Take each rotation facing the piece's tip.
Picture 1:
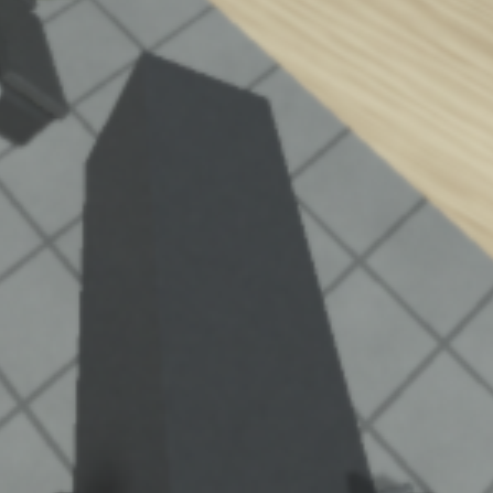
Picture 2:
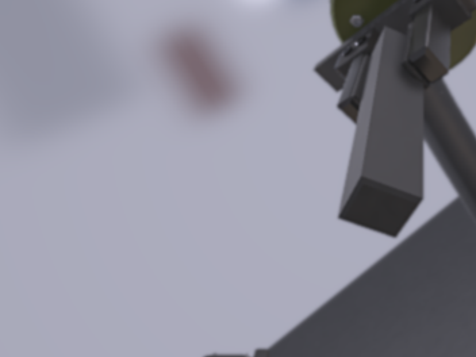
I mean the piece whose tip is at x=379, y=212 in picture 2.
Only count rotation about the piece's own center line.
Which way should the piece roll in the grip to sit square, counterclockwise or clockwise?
Clockwise
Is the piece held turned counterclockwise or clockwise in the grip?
Counterclockwise
